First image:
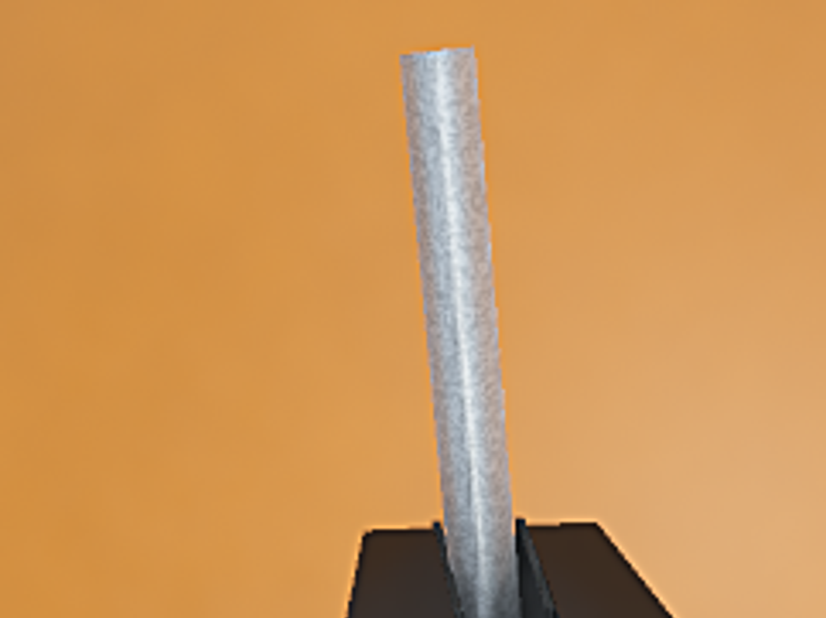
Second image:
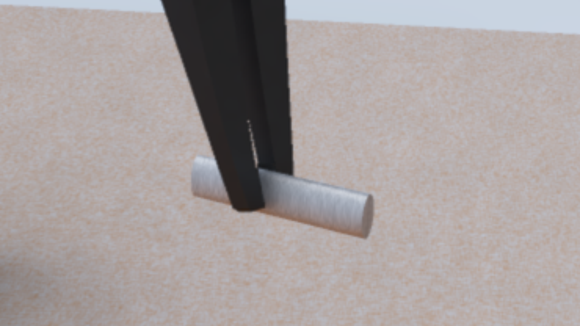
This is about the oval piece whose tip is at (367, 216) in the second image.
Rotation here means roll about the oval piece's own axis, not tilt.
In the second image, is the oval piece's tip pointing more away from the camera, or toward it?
toward
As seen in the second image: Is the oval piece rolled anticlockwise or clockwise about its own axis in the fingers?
clockwise
